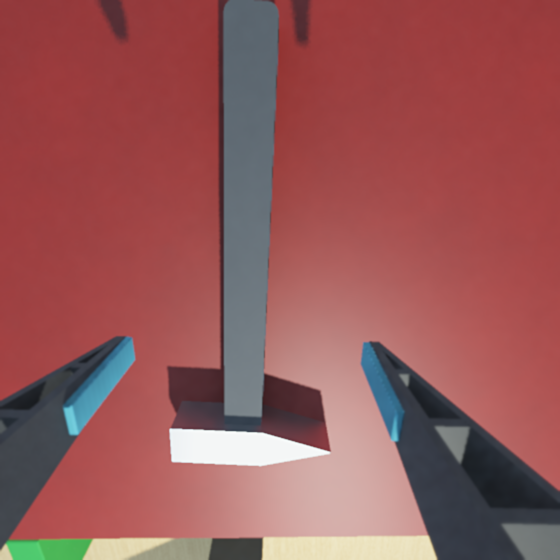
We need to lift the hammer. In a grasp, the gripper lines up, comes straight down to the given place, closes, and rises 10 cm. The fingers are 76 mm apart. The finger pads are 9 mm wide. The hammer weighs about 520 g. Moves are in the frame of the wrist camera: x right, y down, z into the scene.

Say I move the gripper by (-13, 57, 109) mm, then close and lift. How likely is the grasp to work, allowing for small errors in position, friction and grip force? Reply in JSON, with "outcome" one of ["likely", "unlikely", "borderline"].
{"outcome": "likely"}
